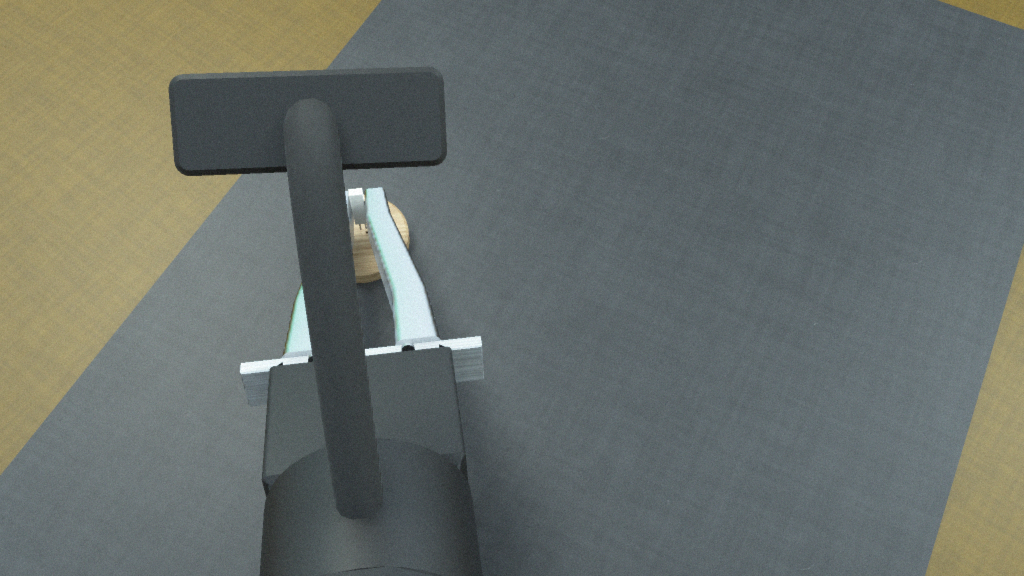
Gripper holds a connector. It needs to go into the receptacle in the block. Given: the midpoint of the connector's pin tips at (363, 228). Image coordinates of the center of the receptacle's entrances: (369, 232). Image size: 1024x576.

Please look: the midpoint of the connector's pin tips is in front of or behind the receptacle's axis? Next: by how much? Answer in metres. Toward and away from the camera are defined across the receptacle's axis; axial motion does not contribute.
behind, 0.0007 m
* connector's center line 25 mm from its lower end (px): (356, 196)
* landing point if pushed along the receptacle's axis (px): (364, 231)
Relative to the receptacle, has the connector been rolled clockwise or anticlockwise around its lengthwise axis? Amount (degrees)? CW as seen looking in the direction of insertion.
Hard to tell from this view: somewhere between 30 degrees clockwise and 11 degrees anticlockwise. I'd look again from closer, or from another side.
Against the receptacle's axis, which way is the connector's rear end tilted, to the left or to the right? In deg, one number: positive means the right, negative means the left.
-1
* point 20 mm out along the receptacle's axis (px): (365, 207)
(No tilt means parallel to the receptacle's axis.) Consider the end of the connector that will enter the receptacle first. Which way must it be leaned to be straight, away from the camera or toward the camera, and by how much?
Away from the camera, 2°
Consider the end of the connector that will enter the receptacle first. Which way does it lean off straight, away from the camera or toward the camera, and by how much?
Toward the camera, 2°
